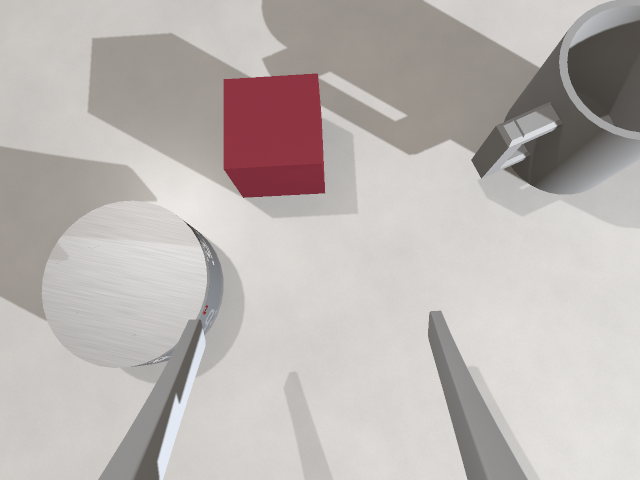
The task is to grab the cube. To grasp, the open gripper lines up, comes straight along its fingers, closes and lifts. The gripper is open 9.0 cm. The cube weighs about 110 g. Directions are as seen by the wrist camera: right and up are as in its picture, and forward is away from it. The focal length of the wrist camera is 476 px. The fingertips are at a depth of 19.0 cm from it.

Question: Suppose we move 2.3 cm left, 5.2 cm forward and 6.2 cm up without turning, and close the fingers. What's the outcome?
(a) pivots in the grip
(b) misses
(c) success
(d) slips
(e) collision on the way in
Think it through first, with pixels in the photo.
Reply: Open fingertips: (183, 189) and (359, 182)
Their height above the table: 4.1 cm
Way in: clear.
Between the pads: nothing. They close 0.3 cm to the side of it.
Answer: b

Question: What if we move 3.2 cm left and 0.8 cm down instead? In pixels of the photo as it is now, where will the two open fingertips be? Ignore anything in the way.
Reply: (122, 350) and (346, 342)

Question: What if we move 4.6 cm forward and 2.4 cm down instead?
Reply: (226, 361) and (407, 356)

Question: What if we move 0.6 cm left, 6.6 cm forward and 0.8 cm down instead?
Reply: (222, 322) and (389, 317)

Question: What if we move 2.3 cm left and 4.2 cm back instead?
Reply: (98, 356) and (386, 347)
